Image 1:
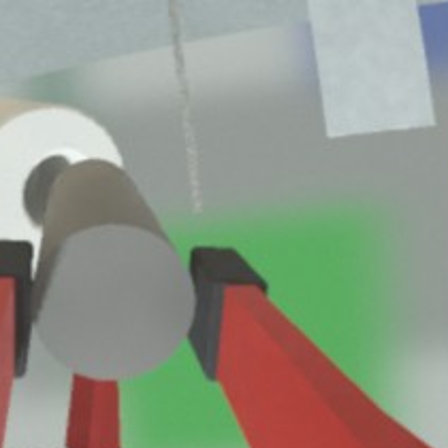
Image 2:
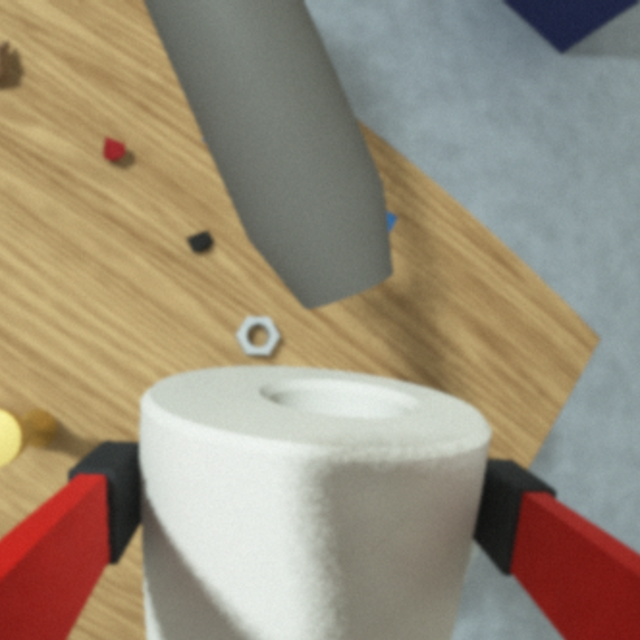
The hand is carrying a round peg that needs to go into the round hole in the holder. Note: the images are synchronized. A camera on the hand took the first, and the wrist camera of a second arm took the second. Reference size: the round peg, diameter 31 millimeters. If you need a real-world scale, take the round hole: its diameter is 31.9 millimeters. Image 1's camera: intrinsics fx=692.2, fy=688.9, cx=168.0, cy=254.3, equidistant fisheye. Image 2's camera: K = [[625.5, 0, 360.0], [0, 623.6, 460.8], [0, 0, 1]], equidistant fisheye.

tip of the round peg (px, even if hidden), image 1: (91, 194)
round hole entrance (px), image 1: (61, 193)
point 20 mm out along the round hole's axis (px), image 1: (86, 202)
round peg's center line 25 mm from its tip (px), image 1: (93, 205)
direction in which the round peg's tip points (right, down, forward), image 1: [-0.14, -0.24, 0.96]
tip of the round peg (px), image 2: (348, 289)
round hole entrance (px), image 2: (340, 396)
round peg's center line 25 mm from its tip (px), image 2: (304, 184)
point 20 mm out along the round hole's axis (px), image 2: (350, 305)
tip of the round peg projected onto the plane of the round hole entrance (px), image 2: (337, 392)
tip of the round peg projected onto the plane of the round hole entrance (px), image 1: (62, 184)
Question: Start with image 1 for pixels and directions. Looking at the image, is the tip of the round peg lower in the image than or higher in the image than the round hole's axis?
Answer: higher
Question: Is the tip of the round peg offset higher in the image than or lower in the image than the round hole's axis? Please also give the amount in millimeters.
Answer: 3 mm higher
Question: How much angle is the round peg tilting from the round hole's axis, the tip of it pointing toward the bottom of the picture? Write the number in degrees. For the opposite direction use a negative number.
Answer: -8.4
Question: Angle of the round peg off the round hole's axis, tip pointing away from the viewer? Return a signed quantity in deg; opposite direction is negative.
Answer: +27.6
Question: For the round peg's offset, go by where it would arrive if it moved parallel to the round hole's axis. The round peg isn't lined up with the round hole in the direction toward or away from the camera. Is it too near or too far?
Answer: Too near
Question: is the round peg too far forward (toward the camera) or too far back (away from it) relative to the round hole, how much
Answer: too far forward, 1 mm
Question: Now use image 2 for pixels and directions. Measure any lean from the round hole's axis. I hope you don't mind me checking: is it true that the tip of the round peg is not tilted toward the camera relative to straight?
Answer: Yes
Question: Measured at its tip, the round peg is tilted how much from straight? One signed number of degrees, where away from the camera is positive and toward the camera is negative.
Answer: +7.2°
